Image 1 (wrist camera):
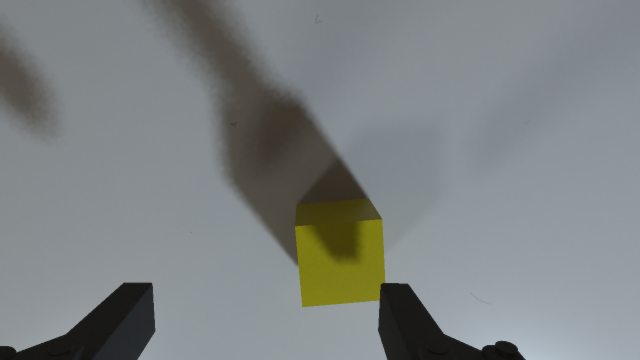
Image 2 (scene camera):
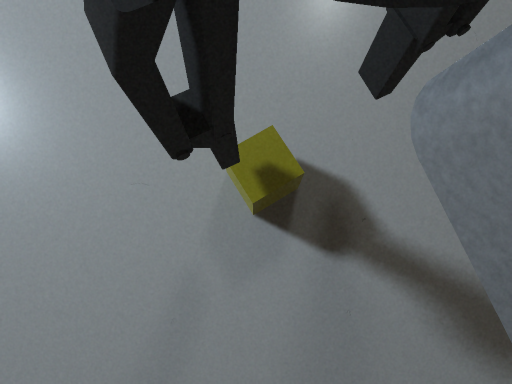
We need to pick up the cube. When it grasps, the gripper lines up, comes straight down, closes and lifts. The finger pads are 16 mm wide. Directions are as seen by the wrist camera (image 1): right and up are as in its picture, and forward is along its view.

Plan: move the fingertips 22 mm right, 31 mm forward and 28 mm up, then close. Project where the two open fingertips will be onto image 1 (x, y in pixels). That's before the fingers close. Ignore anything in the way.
(245, 207) and (425, 209)

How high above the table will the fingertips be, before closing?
7 mm

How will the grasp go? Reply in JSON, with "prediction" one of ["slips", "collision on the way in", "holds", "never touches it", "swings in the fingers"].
{"prediction": "holds"}

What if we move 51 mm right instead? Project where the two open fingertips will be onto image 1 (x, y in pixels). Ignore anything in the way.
(324, 307) and (546, 308)

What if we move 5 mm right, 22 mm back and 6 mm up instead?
(138, 309) and (410, 309)

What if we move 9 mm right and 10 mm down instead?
(185, 340) and (409, 339)

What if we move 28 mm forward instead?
(183, 285) and (368, 285)

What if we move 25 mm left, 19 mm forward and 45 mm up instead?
(102, 160) and (299, 162)
